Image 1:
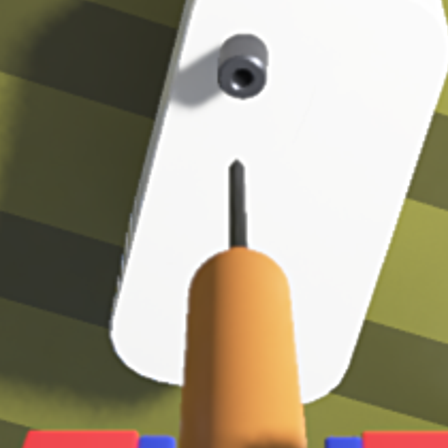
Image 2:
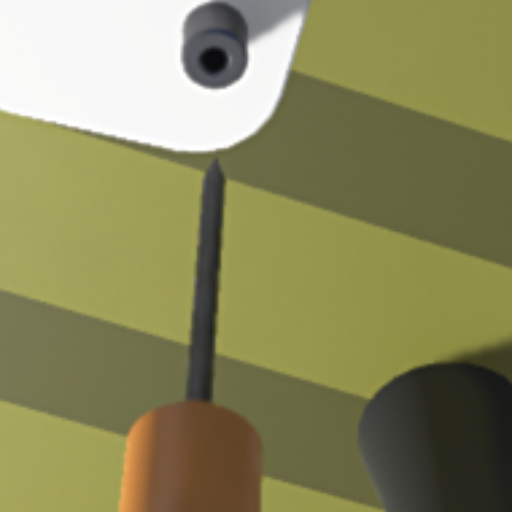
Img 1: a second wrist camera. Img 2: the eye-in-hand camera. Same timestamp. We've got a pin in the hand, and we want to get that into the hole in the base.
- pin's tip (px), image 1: (236, 159)
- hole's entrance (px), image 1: (242, 79)
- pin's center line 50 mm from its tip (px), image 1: (241, 408)
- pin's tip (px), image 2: (215, 159)
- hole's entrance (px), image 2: (214, 61)
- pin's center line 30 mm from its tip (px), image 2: (196, 425)
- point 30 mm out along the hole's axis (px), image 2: (216, 223)
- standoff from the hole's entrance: 19.2 mm
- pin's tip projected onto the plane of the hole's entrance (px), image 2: (214, 61)
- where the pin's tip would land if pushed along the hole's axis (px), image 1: (242, 78)

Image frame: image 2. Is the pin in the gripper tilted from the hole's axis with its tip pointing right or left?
right

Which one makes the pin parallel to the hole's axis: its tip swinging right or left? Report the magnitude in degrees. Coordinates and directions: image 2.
left, 3°

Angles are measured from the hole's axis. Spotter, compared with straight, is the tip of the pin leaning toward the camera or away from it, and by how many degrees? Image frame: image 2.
Toward the camera, 10°

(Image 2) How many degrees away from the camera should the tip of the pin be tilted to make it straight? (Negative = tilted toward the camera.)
10°

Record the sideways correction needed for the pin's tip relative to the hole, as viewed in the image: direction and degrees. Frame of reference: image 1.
Right, 2°

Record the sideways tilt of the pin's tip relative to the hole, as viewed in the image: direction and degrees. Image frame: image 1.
Left, 2°
